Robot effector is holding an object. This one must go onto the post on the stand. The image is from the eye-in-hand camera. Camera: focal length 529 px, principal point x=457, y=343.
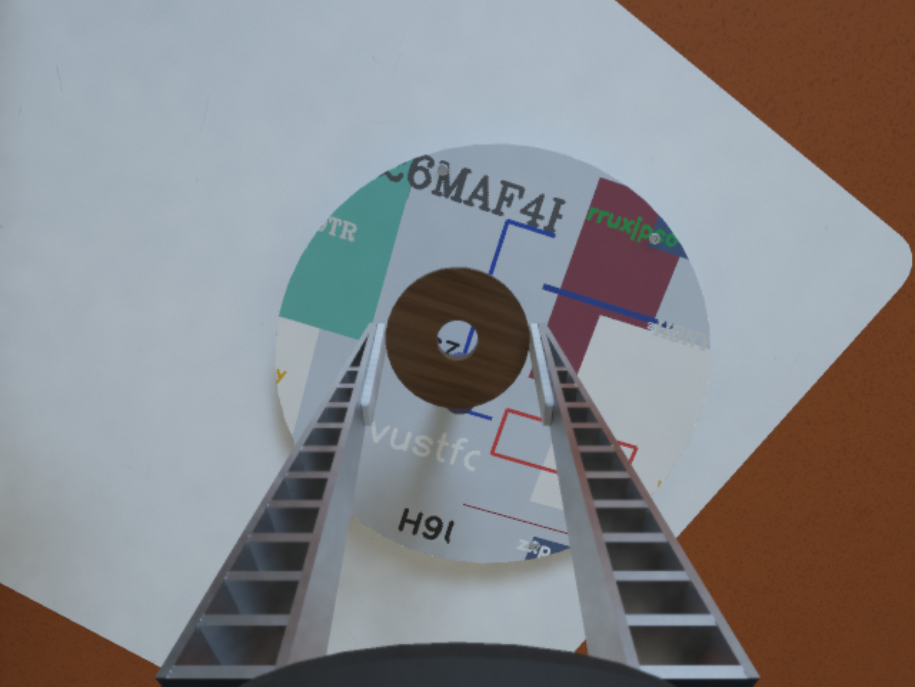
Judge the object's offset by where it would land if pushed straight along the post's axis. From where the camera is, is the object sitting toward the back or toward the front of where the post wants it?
front
